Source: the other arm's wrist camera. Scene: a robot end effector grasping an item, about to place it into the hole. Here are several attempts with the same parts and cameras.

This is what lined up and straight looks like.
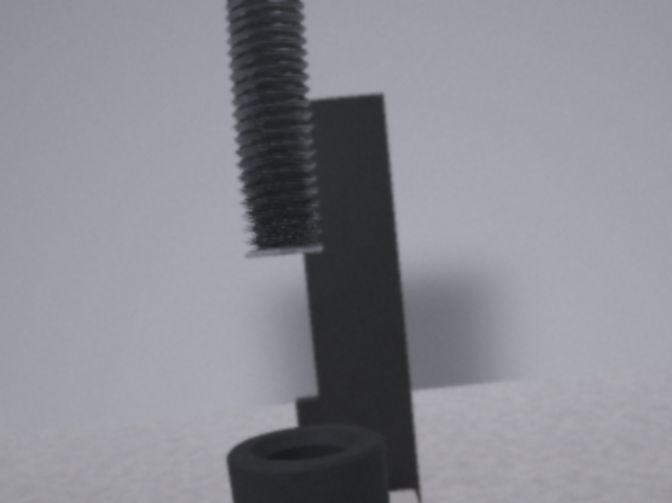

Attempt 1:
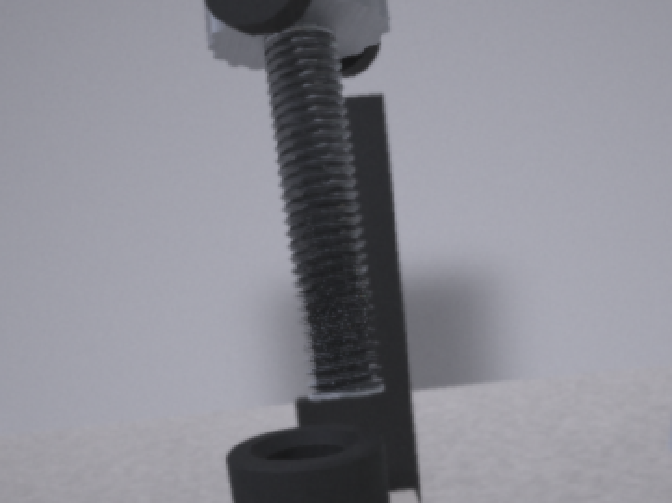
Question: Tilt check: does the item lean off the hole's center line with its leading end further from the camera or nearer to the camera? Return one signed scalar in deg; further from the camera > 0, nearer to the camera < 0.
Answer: -6
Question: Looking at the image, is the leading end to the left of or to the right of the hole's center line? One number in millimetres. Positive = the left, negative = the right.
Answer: -4.9

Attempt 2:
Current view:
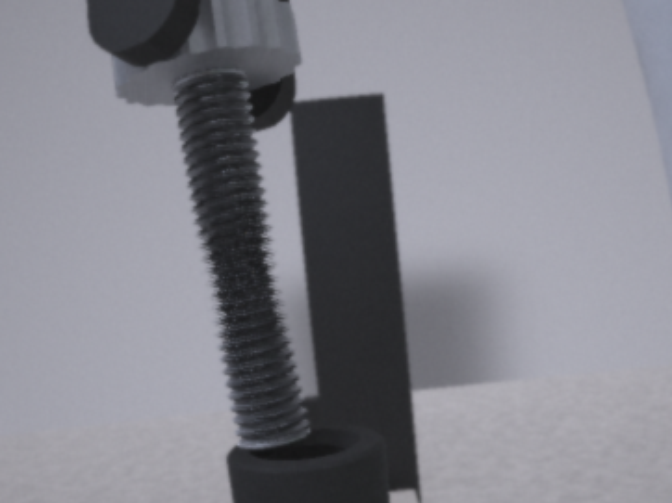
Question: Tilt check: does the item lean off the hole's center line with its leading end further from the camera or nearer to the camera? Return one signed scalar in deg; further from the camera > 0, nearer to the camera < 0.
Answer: -2
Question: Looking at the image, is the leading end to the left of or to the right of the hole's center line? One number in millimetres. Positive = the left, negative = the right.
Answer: 3.0
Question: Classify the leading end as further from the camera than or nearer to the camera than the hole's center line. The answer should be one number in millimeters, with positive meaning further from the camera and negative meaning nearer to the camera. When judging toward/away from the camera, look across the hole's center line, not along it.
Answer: 1.3

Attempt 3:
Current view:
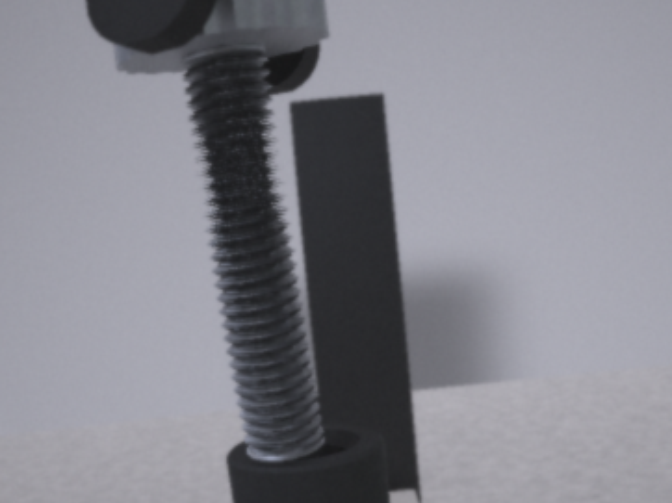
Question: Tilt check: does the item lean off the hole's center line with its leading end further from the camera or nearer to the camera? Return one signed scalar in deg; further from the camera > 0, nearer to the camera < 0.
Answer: 7
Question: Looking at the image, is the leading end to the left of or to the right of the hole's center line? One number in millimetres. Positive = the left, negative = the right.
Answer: 1.9
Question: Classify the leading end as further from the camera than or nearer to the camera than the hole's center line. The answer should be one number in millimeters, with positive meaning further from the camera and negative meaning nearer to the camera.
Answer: -2.7

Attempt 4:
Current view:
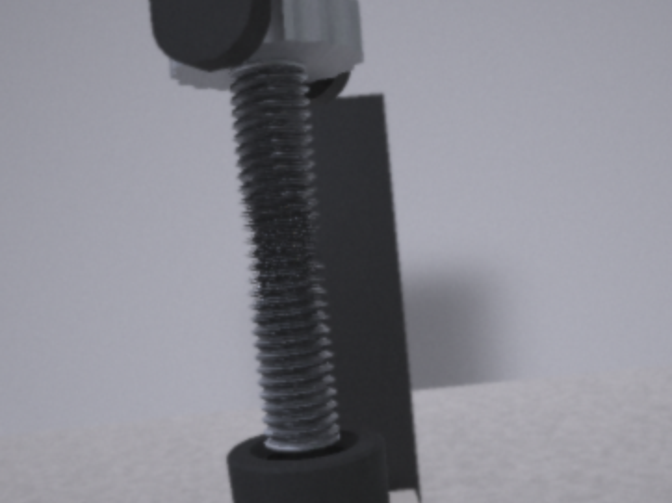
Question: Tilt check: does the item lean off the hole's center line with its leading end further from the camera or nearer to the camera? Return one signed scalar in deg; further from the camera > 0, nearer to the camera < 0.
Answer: 0
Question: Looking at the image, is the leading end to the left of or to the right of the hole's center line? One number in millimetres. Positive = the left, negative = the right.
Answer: 0.1
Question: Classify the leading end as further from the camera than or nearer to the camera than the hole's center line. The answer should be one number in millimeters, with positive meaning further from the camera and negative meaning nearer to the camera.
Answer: 0.1

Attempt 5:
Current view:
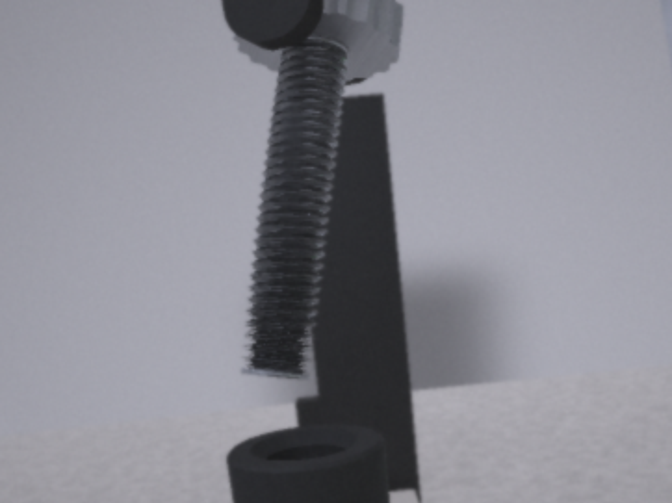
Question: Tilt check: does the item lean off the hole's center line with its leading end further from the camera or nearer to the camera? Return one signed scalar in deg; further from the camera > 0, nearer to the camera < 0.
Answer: -10
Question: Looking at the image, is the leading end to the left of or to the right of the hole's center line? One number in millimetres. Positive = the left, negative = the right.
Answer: 2.2
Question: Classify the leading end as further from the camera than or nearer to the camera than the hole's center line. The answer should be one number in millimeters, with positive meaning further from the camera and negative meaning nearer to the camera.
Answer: 5.3

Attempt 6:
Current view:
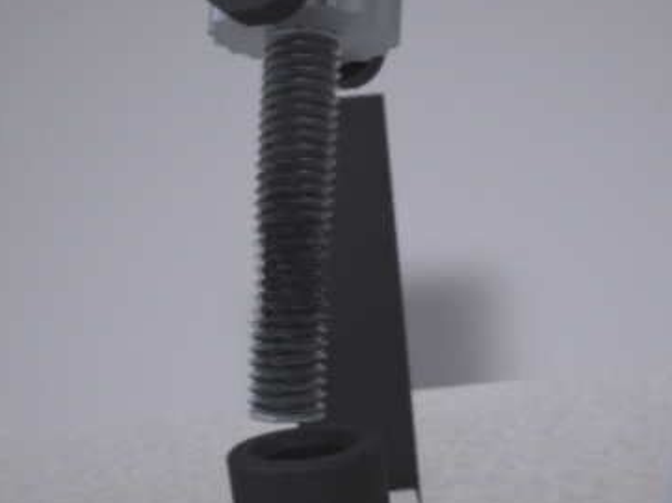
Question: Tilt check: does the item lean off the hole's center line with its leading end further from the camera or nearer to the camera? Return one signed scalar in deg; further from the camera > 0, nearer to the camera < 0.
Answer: -2
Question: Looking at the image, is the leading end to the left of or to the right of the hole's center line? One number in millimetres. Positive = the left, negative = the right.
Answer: 1.5
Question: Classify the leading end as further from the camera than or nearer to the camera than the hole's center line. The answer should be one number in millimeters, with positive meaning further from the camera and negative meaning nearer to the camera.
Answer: -1.4
